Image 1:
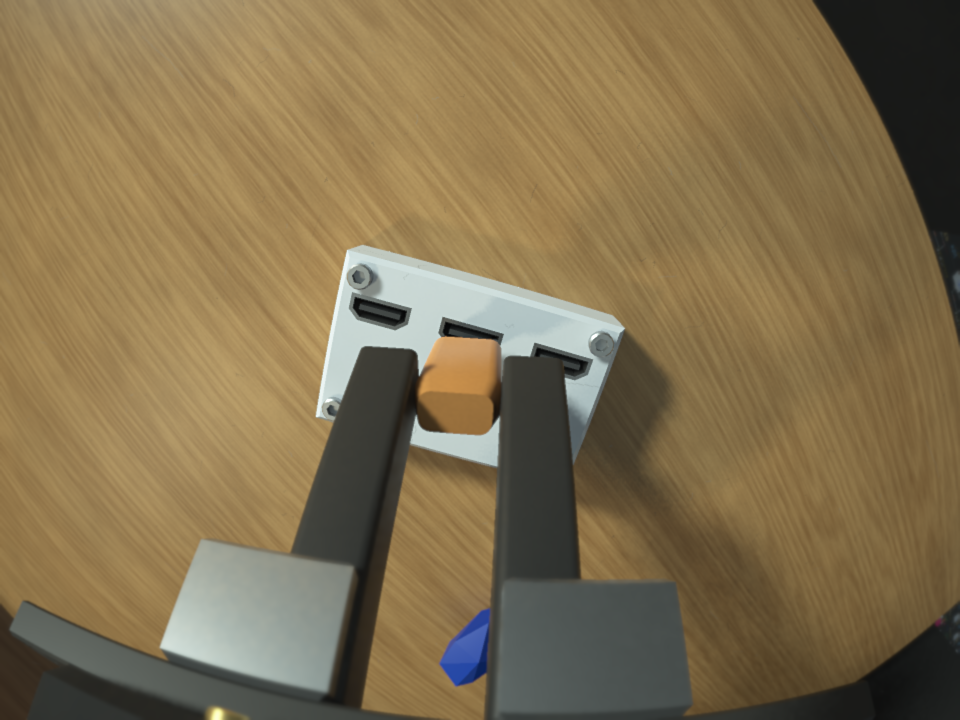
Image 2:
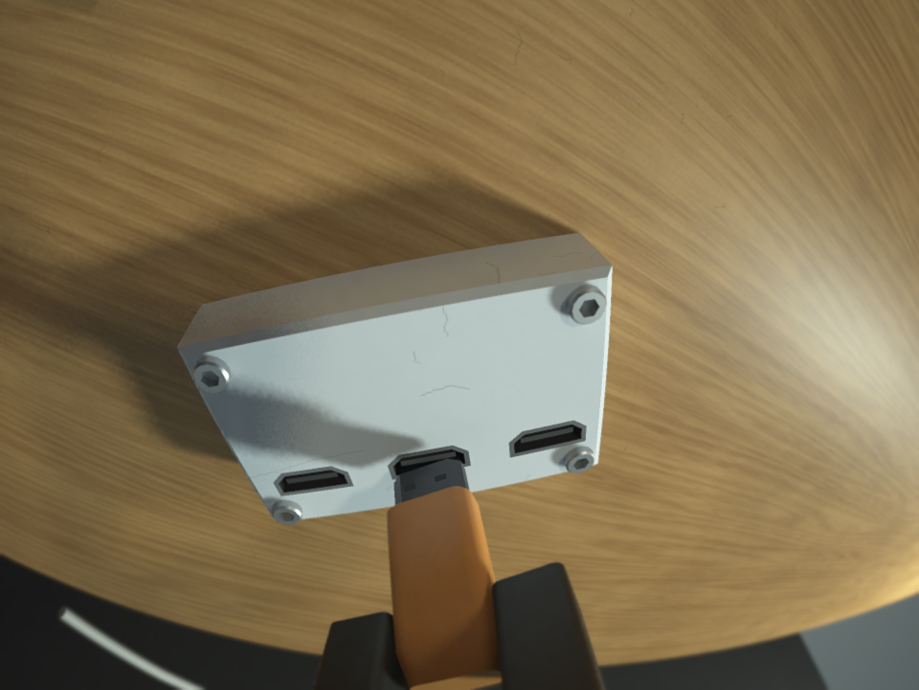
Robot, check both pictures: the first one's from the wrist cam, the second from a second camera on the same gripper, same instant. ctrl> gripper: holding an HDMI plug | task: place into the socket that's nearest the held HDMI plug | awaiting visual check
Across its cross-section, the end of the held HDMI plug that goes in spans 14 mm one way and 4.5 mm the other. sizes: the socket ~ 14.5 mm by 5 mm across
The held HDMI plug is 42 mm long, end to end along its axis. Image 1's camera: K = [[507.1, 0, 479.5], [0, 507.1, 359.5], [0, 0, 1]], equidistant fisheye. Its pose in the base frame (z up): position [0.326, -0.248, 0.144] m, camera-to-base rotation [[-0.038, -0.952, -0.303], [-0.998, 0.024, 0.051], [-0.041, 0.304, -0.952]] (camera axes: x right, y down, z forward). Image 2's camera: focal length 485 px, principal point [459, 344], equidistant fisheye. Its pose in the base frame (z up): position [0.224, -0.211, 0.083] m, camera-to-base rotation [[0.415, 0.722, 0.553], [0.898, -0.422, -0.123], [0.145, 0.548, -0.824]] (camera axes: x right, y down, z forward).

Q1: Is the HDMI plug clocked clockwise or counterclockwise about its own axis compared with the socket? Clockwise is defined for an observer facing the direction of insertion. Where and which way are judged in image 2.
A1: Counterclockwise
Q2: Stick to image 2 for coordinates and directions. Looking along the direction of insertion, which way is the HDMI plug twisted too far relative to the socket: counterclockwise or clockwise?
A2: counterclockwise
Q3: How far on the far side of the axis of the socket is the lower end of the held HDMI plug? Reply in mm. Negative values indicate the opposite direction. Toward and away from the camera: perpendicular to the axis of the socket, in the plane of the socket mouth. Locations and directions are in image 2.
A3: -1.1
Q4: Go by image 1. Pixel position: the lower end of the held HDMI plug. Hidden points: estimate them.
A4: [469, 346]
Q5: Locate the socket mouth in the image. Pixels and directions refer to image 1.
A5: [469, 337]
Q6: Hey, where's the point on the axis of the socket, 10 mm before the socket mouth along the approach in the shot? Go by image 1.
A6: [467, 348]
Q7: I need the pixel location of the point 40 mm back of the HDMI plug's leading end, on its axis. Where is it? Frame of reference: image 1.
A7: [455, 408]
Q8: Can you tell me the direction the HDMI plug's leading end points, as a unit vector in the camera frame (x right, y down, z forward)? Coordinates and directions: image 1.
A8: [0.04, -0.30, 0.95]
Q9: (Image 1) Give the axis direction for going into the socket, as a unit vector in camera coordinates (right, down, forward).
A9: [0.04, -0.30, 0.95]
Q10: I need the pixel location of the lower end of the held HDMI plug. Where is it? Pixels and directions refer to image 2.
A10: [427, 472]
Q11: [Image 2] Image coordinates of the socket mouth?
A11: [428, 461]
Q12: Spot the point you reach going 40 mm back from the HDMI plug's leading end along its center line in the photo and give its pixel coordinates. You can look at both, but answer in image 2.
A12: [456, 671]
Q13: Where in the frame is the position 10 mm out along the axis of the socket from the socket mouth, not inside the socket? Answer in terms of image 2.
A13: [434, 500]
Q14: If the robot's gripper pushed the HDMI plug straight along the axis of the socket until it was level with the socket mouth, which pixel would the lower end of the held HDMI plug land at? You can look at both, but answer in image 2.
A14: [425, 458]
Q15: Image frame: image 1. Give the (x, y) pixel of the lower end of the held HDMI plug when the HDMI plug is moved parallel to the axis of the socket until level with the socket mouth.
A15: [470, 342]
